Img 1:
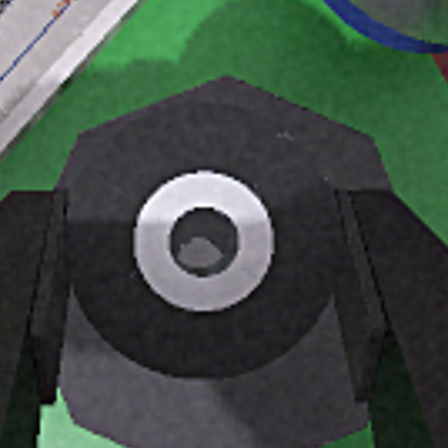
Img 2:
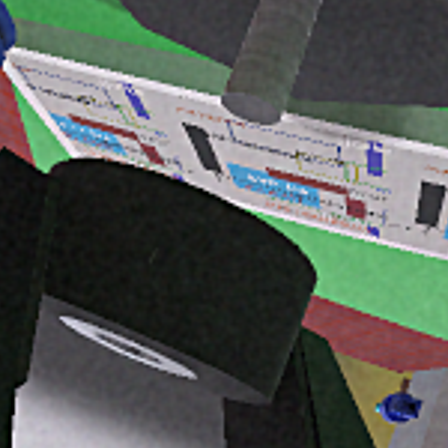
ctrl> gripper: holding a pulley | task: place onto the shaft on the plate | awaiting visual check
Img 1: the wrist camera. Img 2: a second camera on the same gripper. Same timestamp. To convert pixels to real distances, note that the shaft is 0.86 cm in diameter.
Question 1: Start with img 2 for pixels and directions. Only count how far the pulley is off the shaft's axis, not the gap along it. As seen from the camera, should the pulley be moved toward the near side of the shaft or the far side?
near

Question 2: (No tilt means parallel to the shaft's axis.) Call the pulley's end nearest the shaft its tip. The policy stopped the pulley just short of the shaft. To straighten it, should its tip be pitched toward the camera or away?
Its tip should be pitched toward the camera.

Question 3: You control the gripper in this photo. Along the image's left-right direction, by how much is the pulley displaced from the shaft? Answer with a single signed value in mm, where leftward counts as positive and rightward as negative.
+2.5 mm

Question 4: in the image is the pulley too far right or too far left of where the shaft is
too far left

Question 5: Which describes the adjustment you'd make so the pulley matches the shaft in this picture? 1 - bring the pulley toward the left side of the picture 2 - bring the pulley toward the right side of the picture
2
